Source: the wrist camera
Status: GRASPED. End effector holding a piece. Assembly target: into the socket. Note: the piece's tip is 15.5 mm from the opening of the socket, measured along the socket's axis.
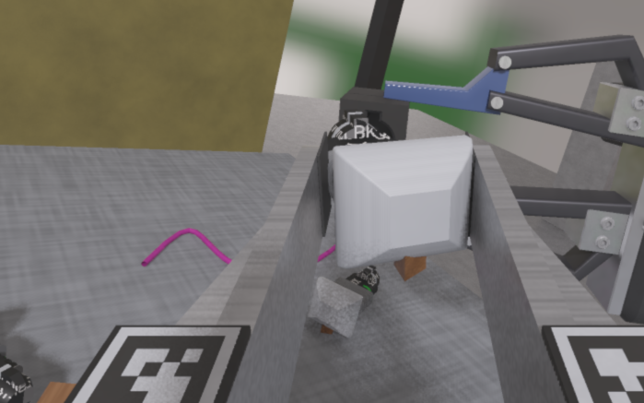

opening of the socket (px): (370, 142)
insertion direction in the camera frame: [0.05, -0.22, 0.97]
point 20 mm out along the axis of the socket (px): (364, 156)
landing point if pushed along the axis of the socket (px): (354, 128)

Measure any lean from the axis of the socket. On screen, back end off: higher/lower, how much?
Lower, 4°

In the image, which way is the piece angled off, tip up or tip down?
Tip up

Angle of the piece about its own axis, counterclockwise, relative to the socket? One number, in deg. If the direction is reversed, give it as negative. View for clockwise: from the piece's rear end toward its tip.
6

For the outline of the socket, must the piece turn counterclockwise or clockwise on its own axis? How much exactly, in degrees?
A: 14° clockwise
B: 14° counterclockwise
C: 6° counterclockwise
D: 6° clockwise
D

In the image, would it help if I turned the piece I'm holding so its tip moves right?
Yes

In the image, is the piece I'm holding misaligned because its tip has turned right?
No

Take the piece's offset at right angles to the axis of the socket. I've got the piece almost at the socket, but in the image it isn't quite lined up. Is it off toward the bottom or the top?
top

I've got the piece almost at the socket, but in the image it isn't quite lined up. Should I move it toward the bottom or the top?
bottom
